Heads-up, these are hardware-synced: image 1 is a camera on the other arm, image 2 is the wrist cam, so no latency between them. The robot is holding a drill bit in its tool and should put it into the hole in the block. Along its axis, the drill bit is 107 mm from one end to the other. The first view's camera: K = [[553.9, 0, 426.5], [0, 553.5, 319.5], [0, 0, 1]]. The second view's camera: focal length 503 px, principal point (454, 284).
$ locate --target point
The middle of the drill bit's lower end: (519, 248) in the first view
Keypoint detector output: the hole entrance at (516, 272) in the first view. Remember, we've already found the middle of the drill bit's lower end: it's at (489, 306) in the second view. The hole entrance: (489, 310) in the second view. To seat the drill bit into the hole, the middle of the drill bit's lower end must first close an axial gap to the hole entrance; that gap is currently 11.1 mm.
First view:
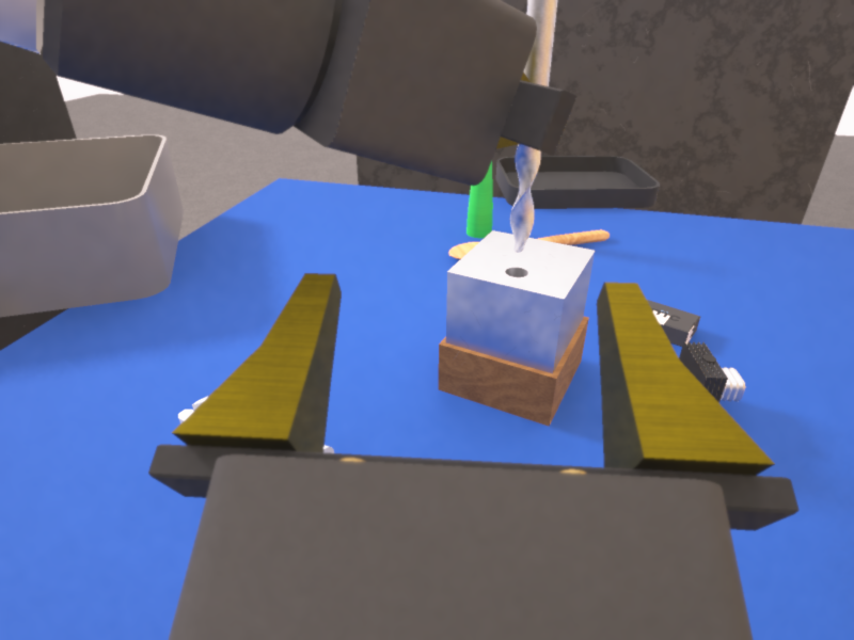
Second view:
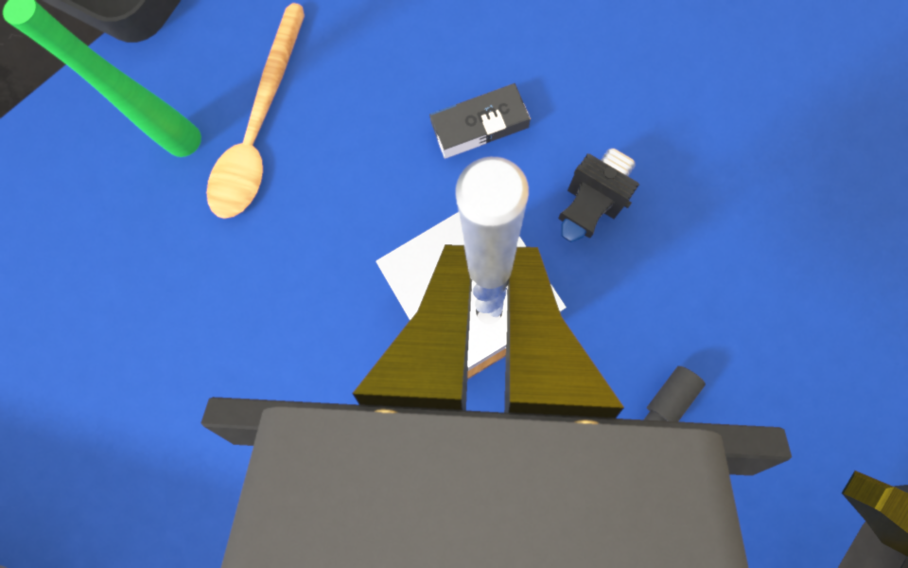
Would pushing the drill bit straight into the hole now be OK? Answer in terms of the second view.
Yes. It's lined up and straight, so push it straight in.
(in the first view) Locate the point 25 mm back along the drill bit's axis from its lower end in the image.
(524, 189)
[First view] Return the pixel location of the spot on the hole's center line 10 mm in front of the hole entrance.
(518, 250)
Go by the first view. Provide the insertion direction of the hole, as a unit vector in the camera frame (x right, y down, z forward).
[0.00, 0.85, 0.52]
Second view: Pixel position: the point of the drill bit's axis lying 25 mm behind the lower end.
(489, 293)
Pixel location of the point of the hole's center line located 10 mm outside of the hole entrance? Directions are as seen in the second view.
(489, 306)
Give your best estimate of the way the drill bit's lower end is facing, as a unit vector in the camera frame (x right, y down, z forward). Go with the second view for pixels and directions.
[0.06, 0.19, 0.98]
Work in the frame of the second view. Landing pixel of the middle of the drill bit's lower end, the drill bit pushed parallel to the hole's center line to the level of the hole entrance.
(488, 310)
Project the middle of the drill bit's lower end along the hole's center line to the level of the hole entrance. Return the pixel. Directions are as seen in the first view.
(516, 272)
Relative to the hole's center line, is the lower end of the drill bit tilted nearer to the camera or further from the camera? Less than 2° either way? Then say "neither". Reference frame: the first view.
neither
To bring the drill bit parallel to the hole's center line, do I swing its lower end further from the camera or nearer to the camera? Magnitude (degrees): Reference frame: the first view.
0°
